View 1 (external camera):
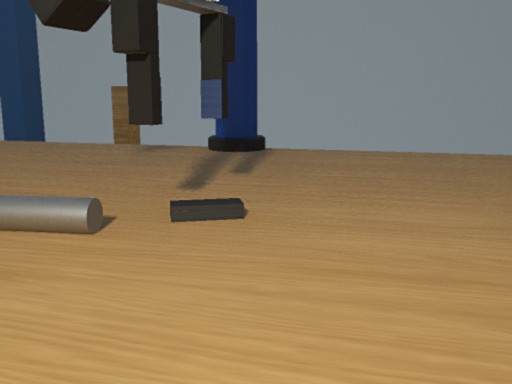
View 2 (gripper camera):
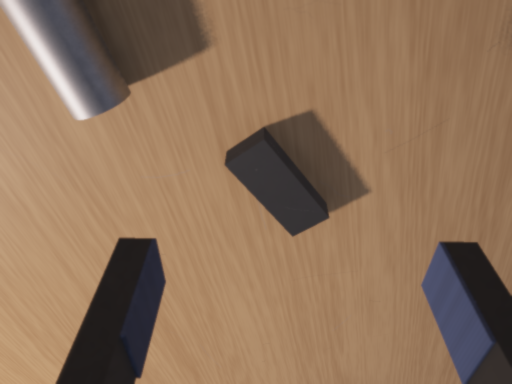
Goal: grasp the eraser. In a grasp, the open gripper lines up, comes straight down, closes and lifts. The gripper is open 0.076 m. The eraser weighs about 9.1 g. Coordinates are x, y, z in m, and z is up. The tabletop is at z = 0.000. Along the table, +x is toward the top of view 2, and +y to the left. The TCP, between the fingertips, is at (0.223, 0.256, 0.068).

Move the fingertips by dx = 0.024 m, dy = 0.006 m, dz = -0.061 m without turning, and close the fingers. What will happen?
The fingers miss it, and close on air.

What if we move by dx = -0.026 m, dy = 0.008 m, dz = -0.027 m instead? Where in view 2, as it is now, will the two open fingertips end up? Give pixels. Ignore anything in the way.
(166, 255) and (364, 257)

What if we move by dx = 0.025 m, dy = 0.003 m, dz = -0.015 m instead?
(148, 158) and (425, 161)

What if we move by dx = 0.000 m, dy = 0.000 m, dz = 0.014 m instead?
(149, 302) and (449, 307)

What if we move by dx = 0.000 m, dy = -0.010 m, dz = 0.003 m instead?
(195, 268) and (469, 272)

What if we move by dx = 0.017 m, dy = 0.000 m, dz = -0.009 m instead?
(159, 195) and (434, 198)
